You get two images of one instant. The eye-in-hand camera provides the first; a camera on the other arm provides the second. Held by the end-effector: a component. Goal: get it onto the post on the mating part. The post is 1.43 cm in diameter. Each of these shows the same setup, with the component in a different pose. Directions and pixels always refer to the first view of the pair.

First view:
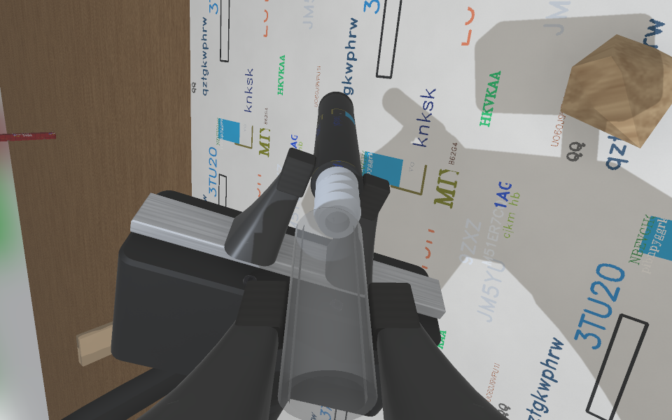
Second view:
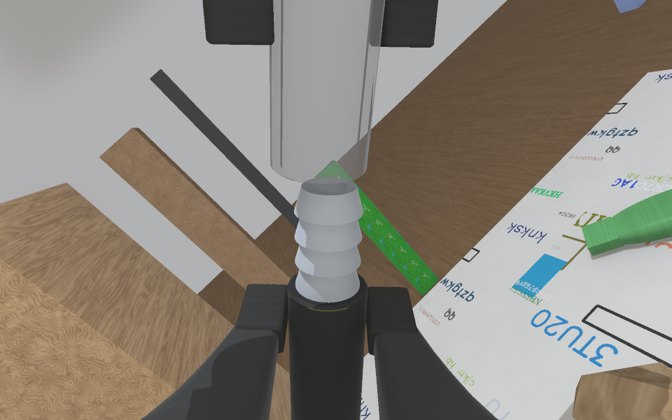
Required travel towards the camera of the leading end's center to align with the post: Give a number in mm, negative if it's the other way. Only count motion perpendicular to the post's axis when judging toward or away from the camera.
+0.7
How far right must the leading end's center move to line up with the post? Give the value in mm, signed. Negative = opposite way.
+2.5
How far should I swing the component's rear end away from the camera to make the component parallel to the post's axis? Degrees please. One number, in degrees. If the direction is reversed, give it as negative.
-6
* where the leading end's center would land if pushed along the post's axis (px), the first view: (328,224)
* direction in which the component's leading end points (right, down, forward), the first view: [-0.01, -0.60, 0.80]

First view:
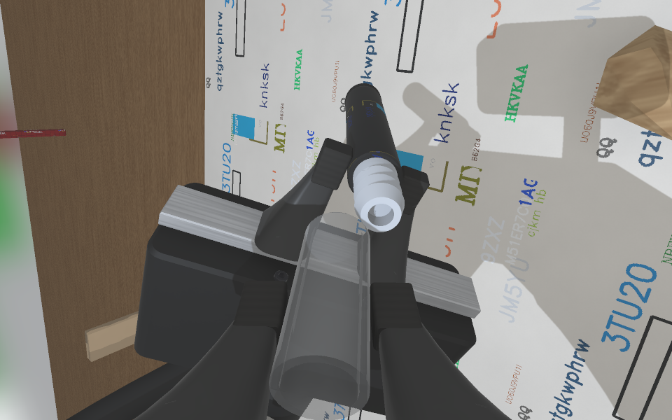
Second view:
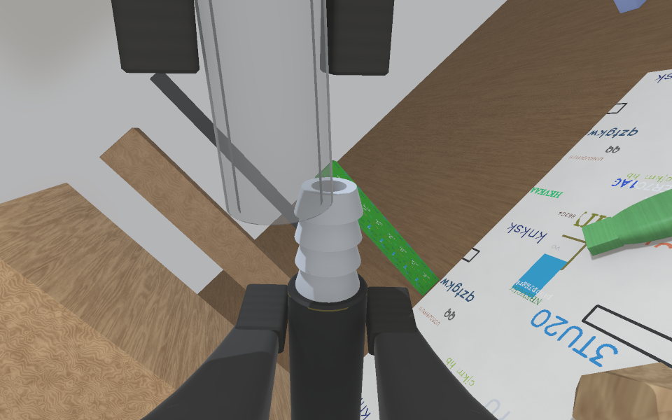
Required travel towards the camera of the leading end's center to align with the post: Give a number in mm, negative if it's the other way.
+6.7
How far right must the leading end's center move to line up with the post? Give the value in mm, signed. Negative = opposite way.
+12.5
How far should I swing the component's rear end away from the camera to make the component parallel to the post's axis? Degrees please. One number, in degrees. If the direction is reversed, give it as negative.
0
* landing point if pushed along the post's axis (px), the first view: (337,238)
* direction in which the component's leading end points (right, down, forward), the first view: [0.07, -0.51, 0.86]

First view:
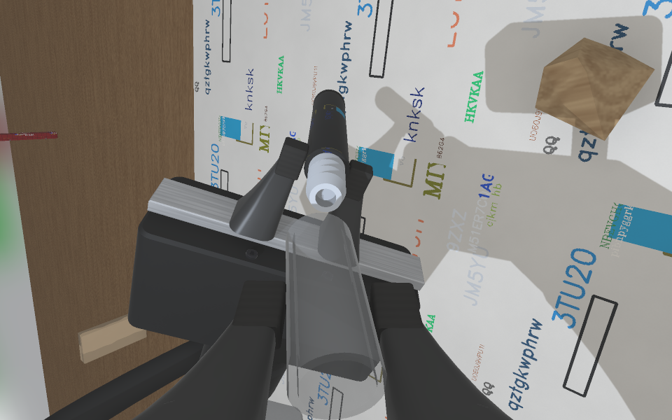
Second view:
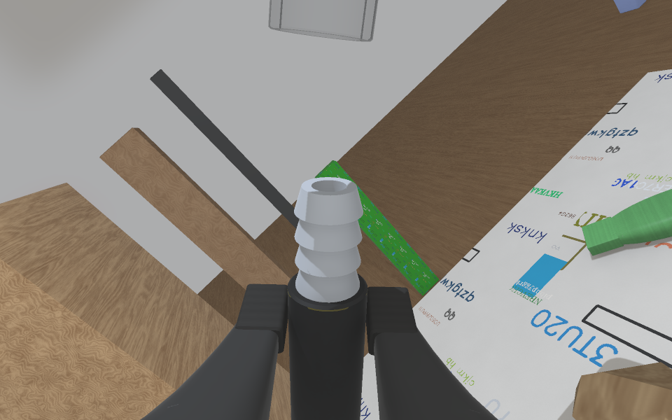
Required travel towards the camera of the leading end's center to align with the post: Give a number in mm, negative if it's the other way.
-1.4
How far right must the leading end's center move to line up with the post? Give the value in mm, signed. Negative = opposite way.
+1.5
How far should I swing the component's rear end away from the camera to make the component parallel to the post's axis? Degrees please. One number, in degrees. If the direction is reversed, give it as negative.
0
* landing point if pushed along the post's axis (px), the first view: (321,194)
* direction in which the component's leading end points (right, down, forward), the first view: [-0.11, -0.50, 0.86]
